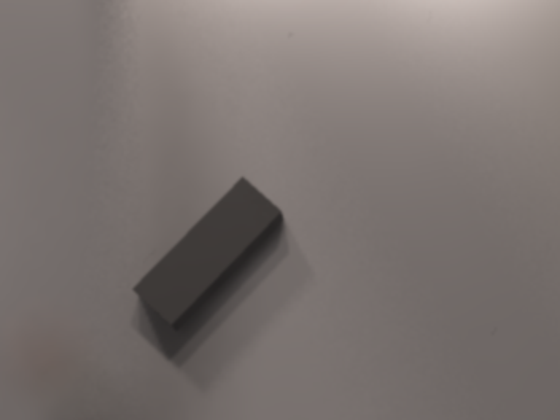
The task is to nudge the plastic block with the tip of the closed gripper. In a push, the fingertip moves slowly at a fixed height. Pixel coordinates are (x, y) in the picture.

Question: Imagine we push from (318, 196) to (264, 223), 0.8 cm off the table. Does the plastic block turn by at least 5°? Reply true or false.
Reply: false
